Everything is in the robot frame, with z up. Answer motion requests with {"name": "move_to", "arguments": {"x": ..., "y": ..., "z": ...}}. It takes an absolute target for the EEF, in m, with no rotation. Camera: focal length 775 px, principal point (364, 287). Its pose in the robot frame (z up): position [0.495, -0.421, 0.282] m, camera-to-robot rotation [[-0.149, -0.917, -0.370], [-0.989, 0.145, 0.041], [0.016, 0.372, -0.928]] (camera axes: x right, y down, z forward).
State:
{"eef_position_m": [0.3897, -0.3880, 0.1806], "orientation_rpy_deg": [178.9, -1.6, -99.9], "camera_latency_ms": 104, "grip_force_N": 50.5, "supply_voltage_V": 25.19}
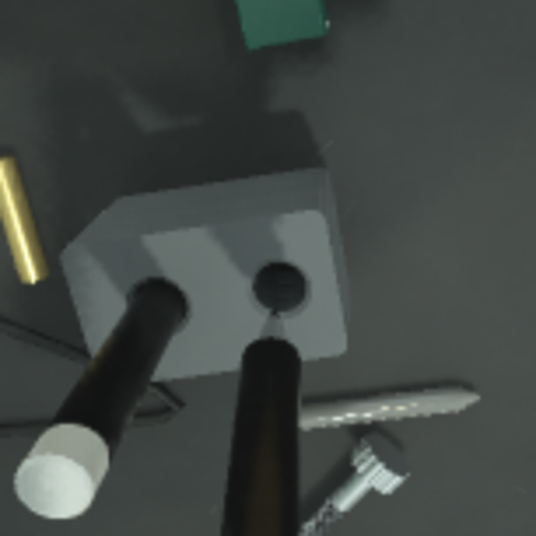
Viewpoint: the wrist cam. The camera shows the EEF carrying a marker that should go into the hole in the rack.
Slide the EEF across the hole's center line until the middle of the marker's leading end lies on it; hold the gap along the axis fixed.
{"name": "move_to", "arguments": {"x": 0.3895, "y": -0.3880, "z": 0.1806}}
